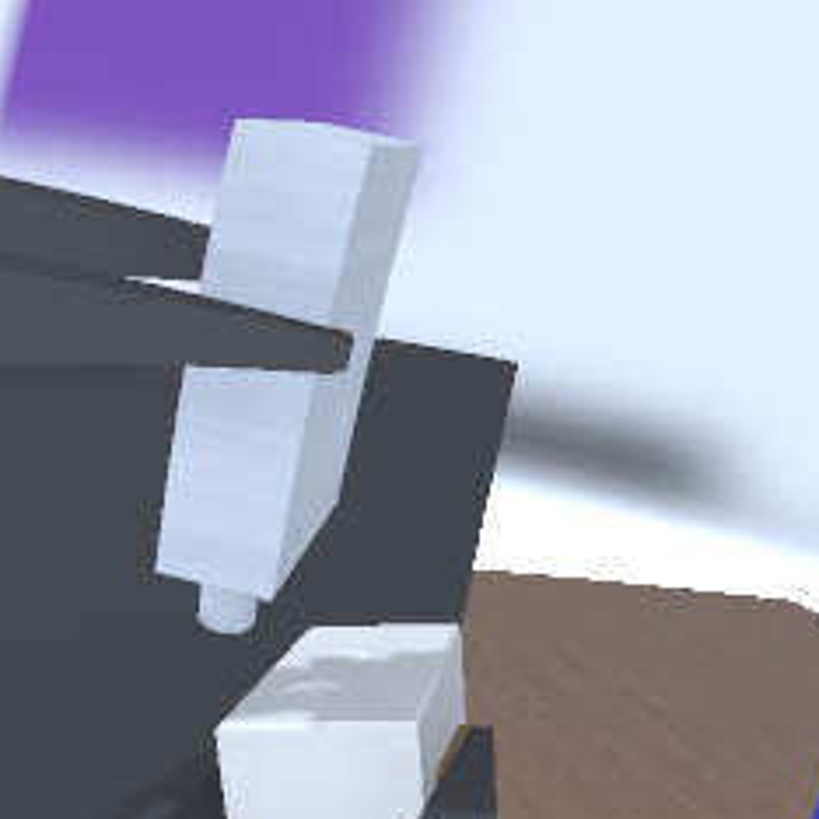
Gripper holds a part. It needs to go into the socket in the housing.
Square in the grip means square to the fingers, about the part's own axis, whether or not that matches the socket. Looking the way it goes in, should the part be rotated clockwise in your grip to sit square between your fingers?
No
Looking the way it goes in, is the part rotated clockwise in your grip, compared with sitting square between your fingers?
Yes
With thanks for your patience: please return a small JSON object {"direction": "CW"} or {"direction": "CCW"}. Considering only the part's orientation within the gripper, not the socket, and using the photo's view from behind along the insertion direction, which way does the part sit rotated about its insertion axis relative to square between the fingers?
{"direction": "CW"}
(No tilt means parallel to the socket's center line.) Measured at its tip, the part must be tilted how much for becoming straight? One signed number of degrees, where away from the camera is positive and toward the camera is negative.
-16°
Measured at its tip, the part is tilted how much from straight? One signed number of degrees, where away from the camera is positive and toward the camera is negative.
+16°
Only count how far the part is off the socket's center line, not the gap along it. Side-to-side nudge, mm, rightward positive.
12 mm
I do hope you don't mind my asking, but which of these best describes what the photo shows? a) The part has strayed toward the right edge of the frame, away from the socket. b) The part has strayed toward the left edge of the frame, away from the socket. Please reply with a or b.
b
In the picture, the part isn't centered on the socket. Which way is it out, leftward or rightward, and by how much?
Leftward, 12 mm
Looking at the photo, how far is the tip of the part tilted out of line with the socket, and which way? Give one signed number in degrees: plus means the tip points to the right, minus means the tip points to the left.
-13°
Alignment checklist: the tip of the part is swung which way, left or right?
left
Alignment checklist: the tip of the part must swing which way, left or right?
right
